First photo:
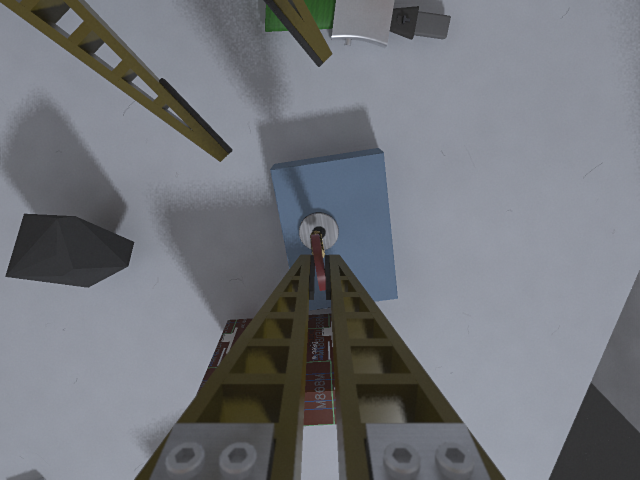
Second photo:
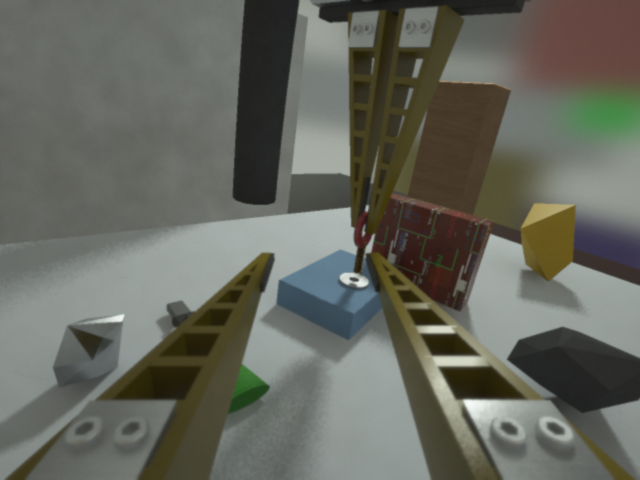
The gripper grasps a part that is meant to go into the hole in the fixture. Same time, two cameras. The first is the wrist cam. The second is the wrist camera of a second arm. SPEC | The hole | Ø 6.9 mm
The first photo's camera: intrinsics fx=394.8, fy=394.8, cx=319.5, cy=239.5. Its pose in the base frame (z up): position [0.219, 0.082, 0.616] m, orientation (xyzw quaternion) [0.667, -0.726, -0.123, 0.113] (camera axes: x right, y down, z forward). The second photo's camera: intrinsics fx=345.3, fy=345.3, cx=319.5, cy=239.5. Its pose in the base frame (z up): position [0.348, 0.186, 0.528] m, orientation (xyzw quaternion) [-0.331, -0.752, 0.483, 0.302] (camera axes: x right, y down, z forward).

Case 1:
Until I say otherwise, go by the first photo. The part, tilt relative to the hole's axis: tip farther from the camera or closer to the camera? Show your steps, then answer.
If it were straight, the part would be seen about 19° from end-on
It's seen about 22° from end-on
Its tail end leans 22 - 19 = 3° farther from the camera, so its tip points closer to the camera
=> Closer
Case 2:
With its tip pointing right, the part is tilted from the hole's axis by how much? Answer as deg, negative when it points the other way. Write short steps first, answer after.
Tip at [315, 235]
30 mm back along its center line: [319, 262]
If it were straight, that would be at [315, 258]
The difference has a component of 4.4 px right
At about 2.31 px/mm, that's 4.4 / 2.31 = 1.9 mm
Its tail end leans asin(1.9 / 30) = 4° that way, so its tip points left
=> -4
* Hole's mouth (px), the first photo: [318, 232]
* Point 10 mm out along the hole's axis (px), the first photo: [318, 239]
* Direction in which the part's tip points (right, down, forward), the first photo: [-0.06, -0.39, 0.92]
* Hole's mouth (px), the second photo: [354, 279]
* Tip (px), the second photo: [357, 272]
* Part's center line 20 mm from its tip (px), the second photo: [362, 244]
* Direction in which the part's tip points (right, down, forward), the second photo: [-0.13, 0.95, 0.27]
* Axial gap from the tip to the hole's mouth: 6.0 mm
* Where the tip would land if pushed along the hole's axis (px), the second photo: [355, 280]
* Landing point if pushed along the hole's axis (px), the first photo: [315, 232]
